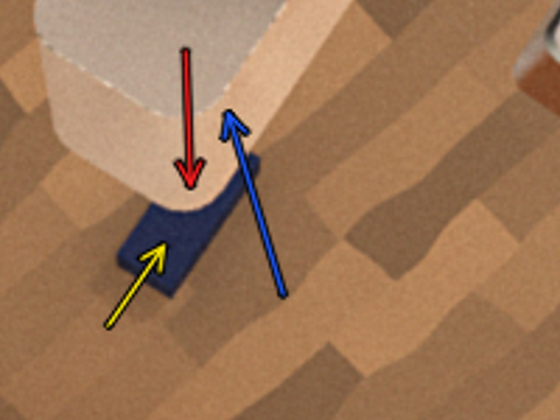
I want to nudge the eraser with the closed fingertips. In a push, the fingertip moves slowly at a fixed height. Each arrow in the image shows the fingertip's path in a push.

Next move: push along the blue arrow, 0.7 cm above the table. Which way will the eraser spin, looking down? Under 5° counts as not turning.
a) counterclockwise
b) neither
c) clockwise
a
